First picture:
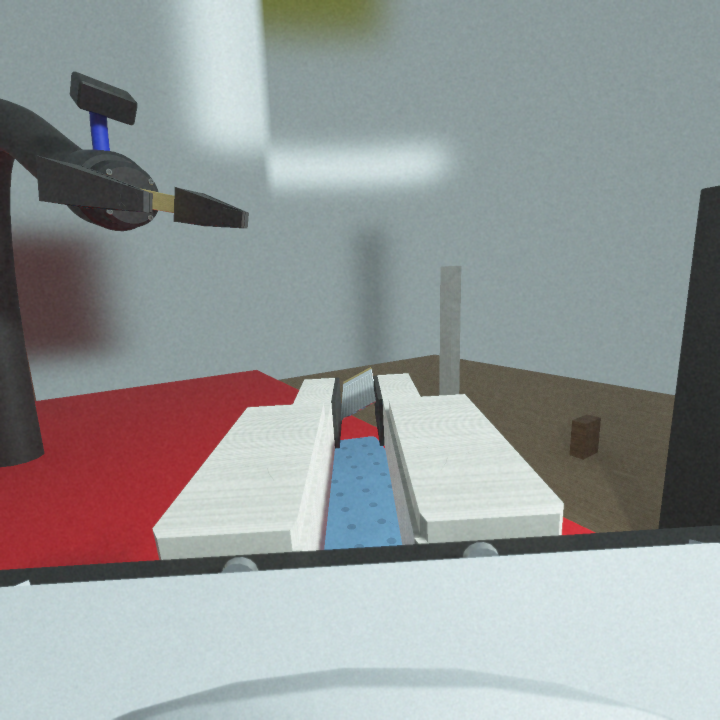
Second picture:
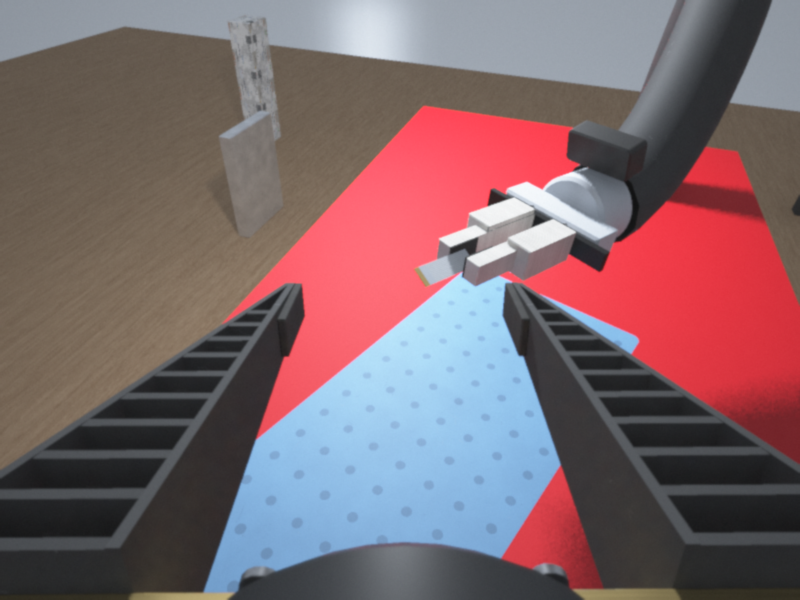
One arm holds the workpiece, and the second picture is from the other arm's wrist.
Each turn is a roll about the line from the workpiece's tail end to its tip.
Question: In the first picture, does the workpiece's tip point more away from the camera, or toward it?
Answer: Away

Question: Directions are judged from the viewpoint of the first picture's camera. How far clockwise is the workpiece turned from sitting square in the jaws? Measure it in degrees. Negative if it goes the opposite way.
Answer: -26

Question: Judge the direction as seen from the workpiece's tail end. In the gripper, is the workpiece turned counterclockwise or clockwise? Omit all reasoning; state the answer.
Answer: Counterclockwise
